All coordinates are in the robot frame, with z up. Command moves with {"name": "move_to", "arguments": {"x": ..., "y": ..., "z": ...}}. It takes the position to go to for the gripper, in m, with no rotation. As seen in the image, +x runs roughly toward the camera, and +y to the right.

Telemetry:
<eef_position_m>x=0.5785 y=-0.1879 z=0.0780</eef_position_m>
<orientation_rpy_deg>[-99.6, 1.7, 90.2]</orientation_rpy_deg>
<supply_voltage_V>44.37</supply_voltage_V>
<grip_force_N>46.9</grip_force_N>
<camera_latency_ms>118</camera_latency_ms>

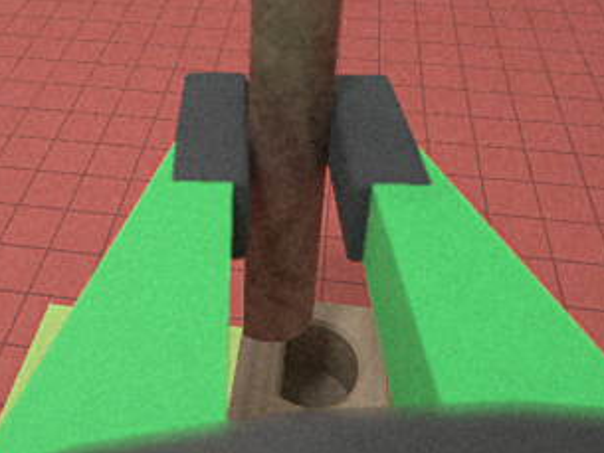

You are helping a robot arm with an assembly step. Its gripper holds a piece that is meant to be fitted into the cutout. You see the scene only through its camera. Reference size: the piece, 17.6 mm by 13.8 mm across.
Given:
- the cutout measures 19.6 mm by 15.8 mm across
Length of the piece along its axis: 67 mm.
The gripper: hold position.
{"name": "move_to", "arguments": {"x": 0.5785, "y": -0.1879, "z": 0.0780}}
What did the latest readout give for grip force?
46.9 N
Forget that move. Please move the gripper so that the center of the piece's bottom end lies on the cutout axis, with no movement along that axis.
{"name": "move_to", "arguments": {"x": 0.5808, "y": -0.1789, "z": 0.0780}}
